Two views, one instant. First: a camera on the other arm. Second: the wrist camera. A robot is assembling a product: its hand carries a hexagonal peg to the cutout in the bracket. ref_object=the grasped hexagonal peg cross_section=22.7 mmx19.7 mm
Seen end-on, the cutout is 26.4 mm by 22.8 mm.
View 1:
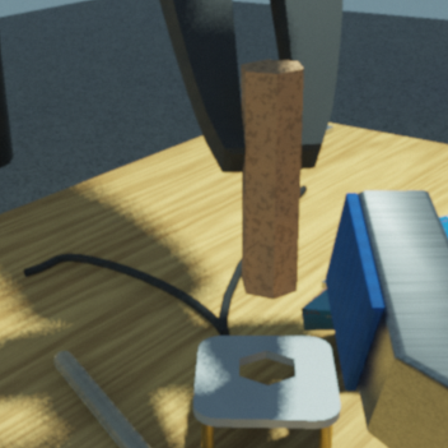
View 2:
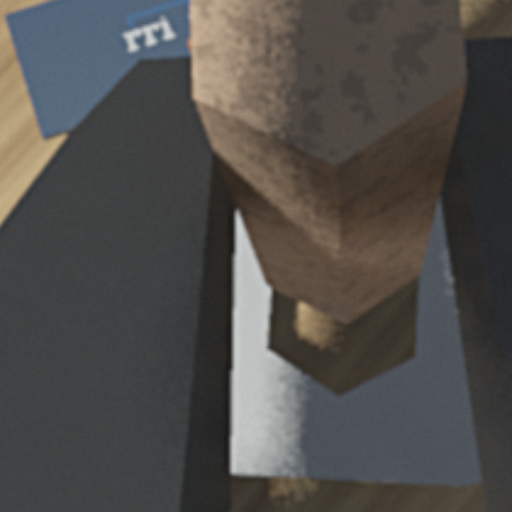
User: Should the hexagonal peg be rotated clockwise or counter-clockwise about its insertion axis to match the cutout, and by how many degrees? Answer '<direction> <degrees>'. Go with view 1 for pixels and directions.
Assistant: clockwise 7
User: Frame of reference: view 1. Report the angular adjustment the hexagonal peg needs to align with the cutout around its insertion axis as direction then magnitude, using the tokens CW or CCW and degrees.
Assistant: CW 7
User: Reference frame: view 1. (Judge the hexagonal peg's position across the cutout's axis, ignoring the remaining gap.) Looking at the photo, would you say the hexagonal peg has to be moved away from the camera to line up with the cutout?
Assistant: Yes
